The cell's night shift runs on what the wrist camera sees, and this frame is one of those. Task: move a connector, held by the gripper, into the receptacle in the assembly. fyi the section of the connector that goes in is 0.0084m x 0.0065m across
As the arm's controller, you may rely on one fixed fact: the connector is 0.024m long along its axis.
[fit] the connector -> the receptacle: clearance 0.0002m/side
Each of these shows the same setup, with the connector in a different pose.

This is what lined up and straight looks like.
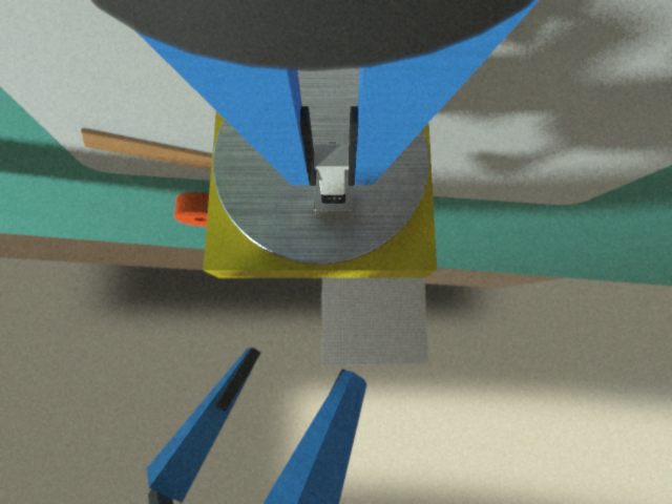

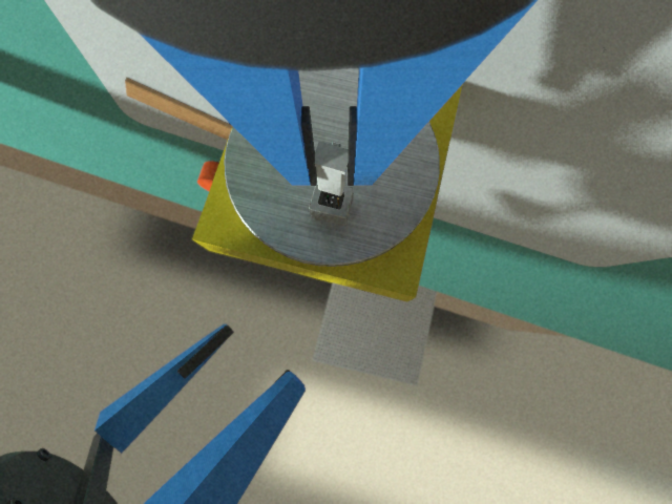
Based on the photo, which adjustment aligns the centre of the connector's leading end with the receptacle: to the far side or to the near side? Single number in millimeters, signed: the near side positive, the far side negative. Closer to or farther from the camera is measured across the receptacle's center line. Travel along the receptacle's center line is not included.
+1.7

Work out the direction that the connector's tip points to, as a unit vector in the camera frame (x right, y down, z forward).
[-0.02, 0.19, 0.98]

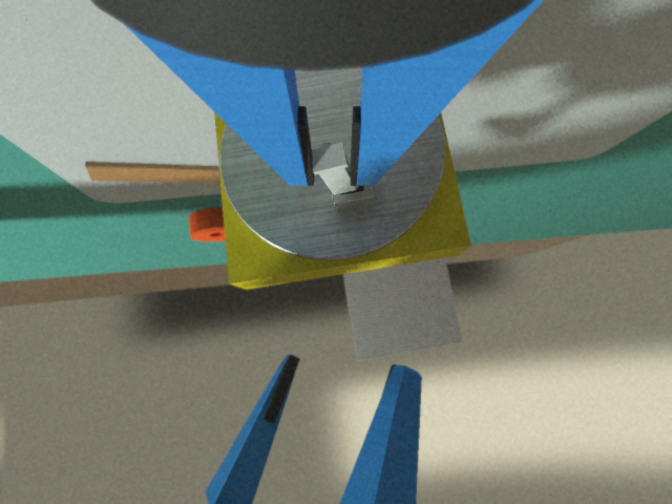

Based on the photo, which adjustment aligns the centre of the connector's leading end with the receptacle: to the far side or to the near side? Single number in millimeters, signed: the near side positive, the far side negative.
0.0

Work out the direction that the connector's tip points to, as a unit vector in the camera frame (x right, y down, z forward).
[0.20, 0.17, 0.96]
